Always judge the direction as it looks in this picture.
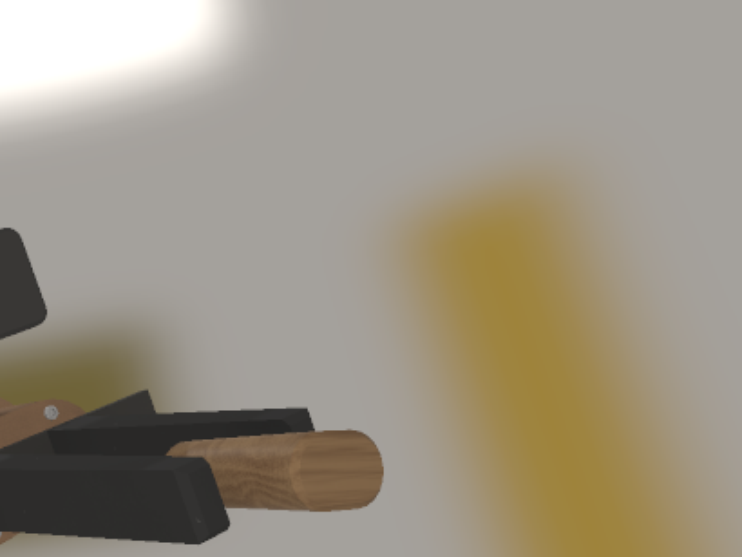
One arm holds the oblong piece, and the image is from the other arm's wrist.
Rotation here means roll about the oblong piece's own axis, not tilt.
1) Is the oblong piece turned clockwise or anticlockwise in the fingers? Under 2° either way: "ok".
clockwise
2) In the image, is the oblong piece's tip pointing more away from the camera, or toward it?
toward
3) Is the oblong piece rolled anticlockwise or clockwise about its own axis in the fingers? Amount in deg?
clockwise, 18.8°
